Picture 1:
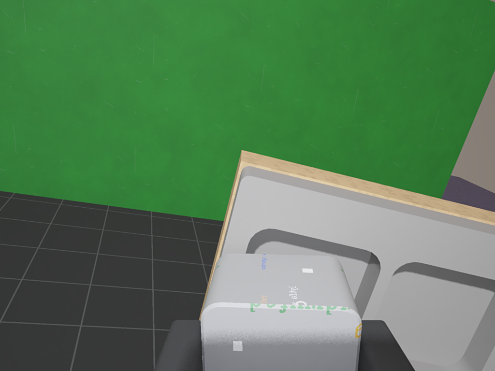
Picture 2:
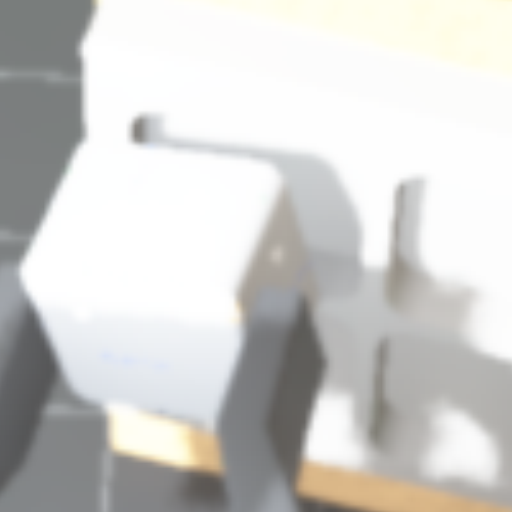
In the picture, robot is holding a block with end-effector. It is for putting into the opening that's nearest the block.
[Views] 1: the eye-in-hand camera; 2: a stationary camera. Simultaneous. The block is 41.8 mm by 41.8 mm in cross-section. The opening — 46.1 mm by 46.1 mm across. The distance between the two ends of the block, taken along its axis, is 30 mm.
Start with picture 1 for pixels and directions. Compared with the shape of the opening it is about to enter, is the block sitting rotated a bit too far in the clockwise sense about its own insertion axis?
No

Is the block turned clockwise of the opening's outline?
No.

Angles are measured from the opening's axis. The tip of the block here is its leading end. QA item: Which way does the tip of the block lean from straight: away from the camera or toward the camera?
The tip leans 2° away from the camera.

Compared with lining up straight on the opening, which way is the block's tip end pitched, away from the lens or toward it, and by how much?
Away from the lens, 2°

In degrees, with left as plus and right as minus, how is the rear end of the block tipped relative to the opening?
+3°

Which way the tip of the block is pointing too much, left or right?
It points too much to the right.

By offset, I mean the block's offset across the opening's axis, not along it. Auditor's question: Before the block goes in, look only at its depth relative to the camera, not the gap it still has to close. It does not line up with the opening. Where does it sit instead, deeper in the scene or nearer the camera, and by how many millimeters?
Deeper in the scene, 0.7 mm

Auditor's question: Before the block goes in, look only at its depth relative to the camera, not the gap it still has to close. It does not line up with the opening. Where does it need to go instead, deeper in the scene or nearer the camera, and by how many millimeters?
Nearer the camera, 0.7 mm

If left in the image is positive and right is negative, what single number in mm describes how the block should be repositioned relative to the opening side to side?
-8.8 mm

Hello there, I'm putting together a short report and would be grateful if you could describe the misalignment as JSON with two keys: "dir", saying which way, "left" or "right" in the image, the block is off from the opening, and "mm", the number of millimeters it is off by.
{"dir": "left", "mm": 8.8}
